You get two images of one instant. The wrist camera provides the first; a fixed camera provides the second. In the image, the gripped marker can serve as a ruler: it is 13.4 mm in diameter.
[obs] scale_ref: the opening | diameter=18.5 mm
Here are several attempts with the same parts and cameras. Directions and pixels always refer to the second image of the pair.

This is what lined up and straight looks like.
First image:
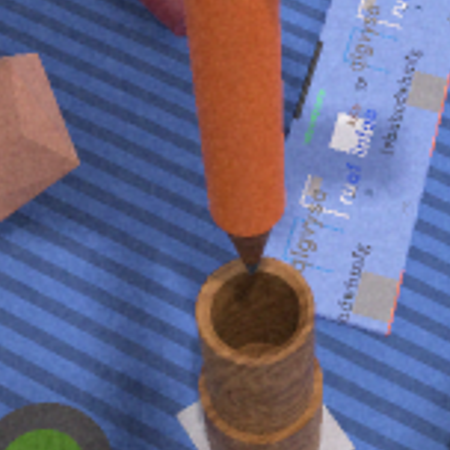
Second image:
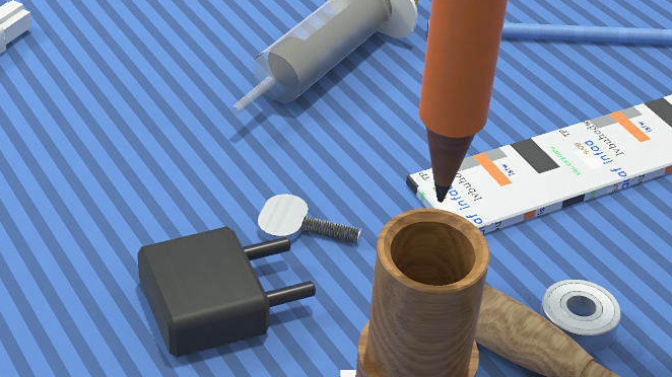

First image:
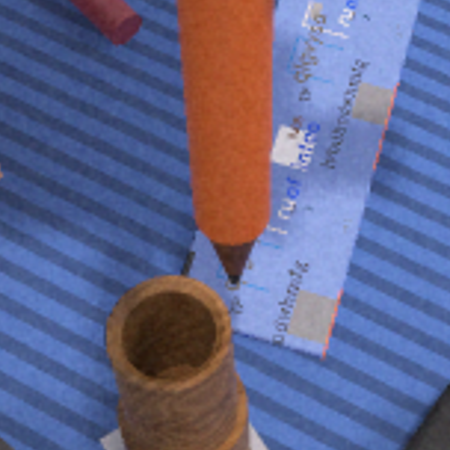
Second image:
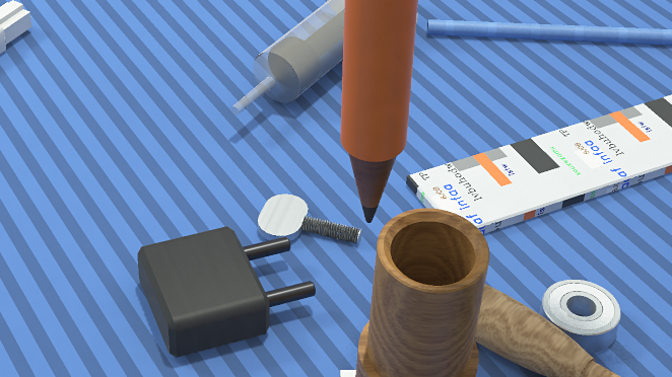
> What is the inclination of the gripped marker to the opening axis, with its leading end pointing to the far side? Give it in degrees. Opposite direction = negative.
0
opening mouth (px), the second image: (433, 248)
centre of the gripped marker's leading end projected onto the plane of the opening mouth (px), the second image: (366, 241)

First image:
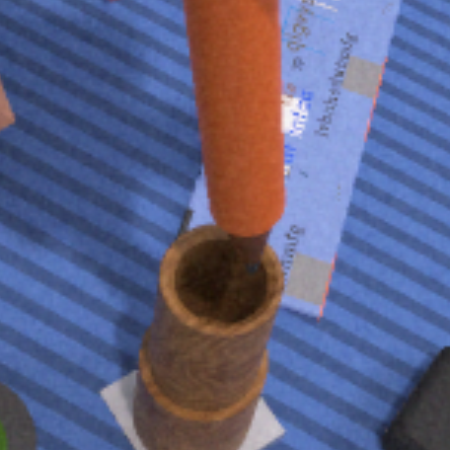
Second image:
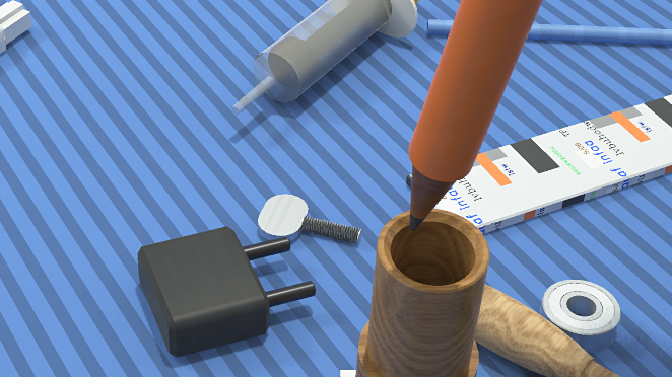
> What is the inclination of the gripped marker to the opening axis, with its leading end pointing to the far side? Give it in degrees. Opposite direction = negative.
3
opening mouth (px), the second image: (433, 248)
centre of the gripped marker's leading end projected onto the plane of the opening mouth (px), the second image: (411, 237)

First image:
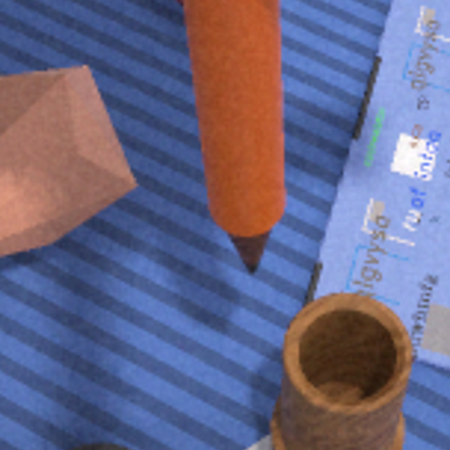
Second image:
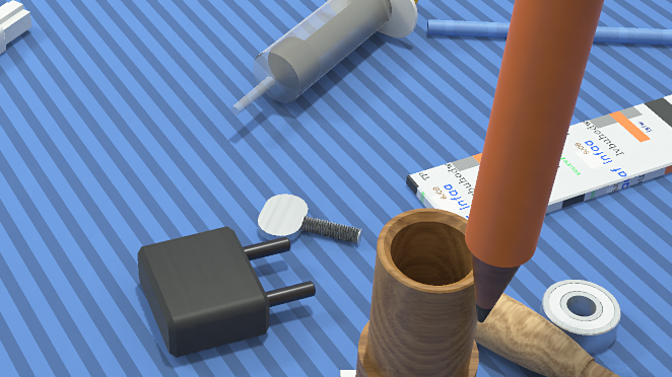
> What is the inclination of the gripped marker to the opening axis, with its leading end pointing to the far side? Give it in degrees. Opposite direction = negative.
0
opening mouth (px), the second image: (433, 248)
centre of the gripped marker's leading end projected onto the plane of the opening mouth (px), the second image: (478, 330)
